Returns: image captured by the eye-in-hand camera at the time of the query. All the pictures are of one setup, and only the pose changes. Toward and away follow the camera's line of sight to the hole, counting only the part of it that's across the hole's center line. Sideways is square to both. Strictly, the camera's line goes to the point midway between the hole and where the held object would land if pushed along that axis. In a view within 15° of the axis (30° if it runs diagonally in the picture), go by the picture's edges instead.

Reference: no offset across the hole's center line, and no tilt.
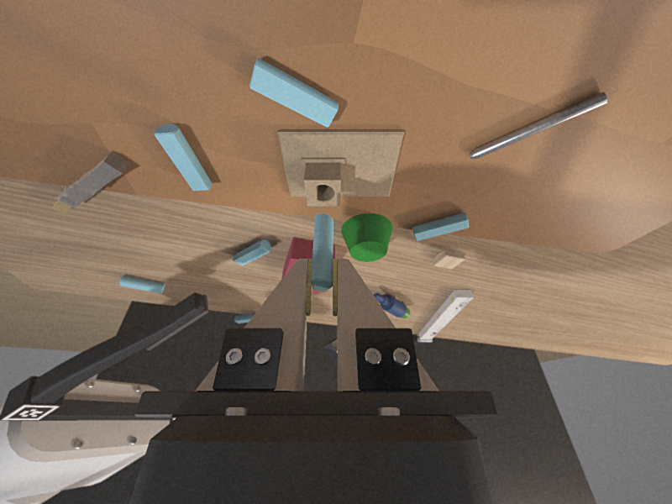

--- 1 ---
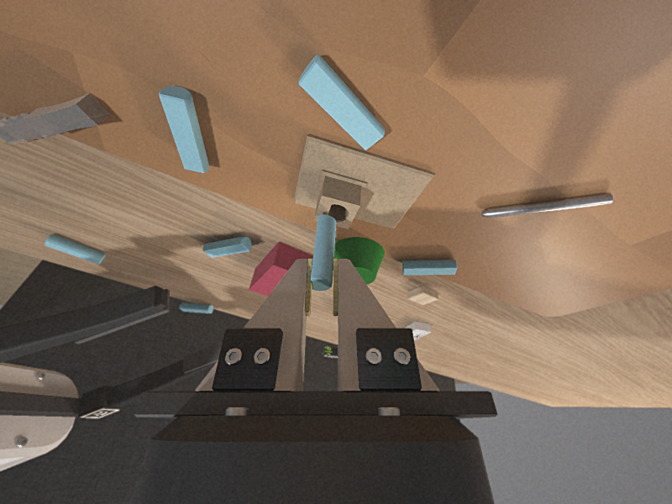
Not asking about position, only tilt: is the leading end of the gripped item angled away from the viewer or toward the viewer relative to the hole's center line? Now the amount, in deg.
away, 2°
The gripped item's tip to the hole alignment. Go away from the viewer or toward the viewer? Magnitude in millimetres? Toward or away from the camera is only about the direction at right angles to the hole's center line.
toward, 3 mm
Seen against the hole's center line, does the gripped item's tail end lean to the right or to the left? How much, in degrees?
right, 2°
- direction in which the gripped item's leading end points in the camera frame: [0.05, -0.81, 0.58]

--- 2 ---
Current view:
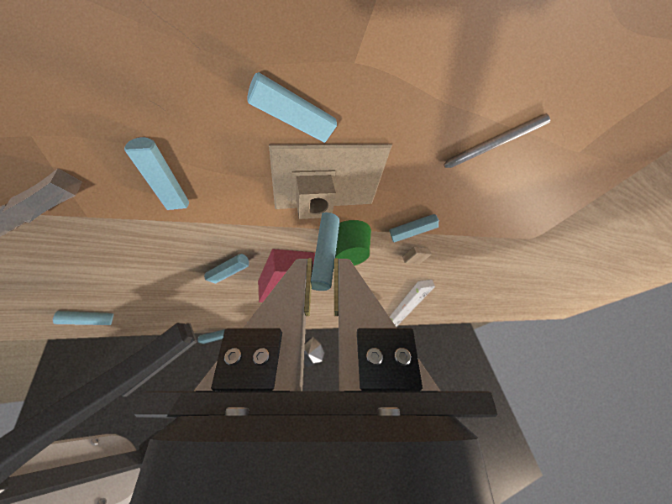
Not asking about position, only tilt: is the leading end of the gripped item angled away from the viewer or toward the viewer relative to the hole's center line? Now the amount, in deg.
toward, 1°
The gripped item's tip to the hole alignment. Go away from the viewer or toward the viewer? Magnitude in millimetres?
away, 4 mm
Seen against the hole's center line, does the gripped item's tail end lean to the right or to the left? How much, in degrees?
left, 17°
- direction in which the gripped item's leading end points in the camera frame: [0.10, -0.87, 0.49]

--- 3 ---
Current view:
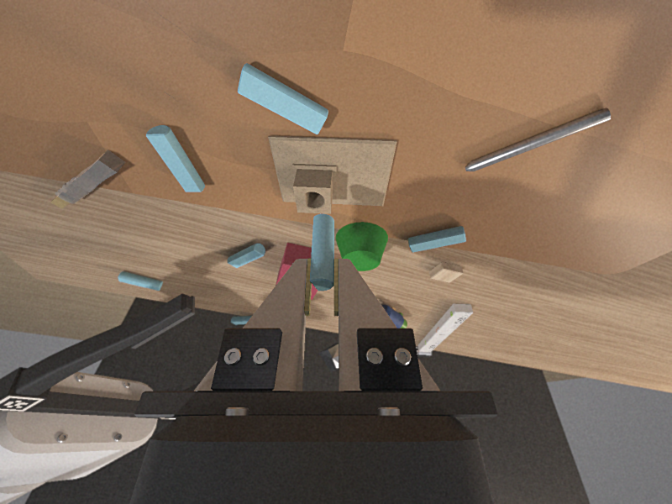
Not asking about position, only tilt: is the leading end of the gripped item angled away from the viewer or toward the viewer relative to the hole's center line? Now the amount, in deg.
0°
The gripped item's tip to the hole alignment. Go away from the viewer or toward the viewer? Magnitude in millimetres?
away, 1 mm
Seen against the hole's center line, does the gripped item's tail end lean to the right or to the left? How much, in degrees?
right, 4°
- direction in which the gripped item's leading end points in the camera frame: [0.00, -0.83, 0.55]

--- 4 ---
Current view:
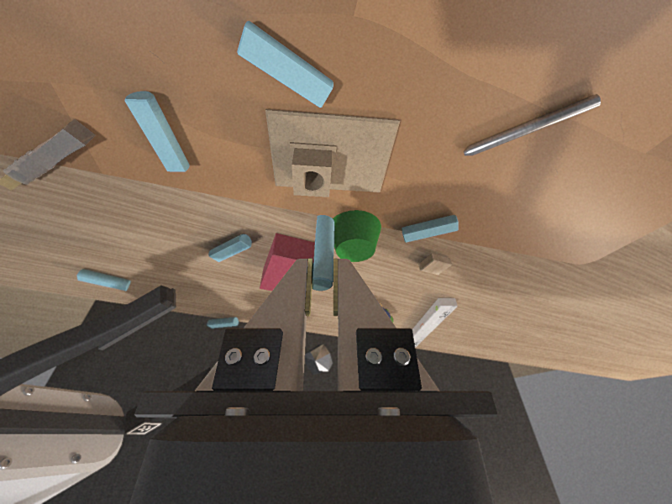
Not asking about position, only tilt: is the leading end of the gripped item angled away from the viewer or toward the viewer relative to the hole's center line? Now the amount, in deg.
0°
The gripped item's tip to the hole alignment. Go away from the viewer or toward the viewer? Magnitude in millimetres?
toward, 10 mm
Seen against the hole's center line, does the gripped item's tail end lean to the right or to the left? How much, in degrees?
left, 1°
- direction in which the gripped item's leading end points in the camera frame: [0.01, -0.81, 0.59]

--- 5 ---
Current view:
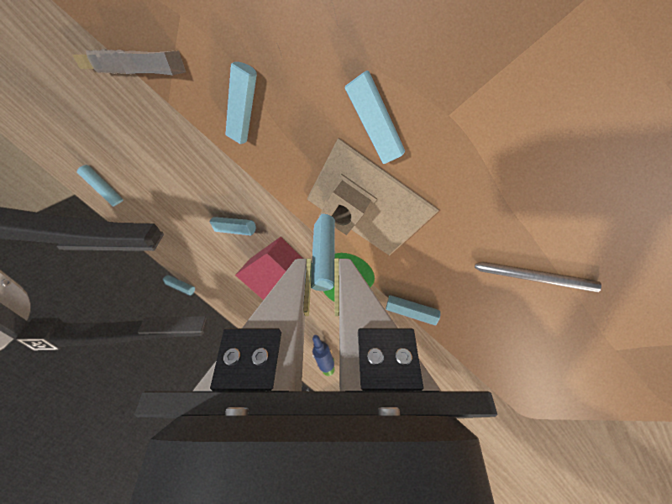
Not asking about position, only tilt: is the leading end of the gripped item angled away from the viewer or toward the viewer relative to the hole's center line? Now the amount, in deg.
toward, 3°
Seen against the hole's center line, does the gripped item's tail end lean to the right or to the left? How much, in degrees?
right, 25°
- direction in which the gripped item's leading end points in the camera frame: [0.00, -0.83, 0.55]

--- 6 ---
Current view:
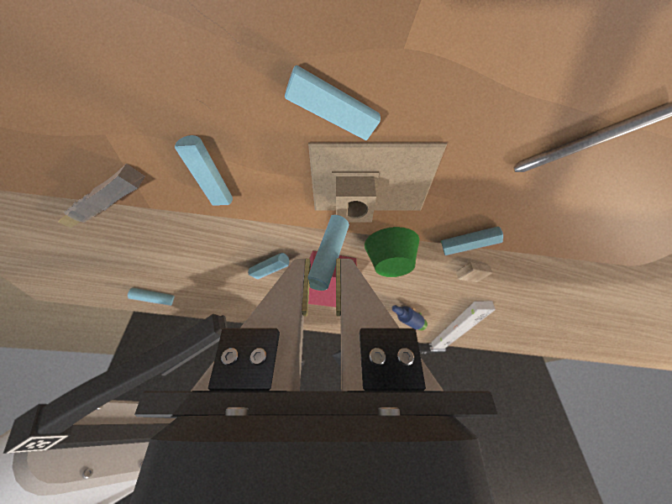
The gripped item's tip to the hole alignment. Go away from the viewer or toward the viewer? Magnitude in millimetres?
toward, 2 mm
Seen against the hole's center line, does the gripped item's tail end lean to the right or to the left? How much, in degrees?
left, 16°
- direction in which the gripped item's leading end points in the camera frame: [0.27, -0.80, 0.53]

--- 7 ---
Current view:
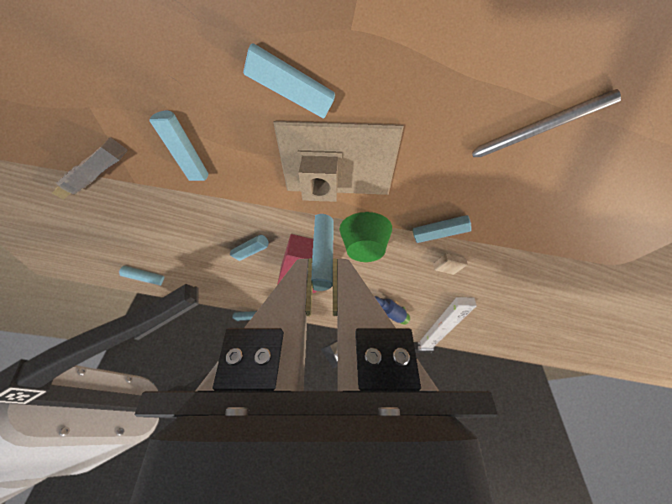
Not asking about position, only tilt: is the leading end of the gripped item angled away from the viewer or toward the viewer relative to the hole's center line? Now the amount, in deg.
toward, 1°
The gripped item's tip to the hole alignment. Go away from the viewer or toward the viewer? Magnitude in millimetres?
toward, 4 mm
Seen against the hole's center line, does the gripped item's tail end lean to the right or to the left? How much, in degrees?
right, 3°
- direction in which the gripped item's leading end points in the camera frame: [0.00, -0.83, 0.55]
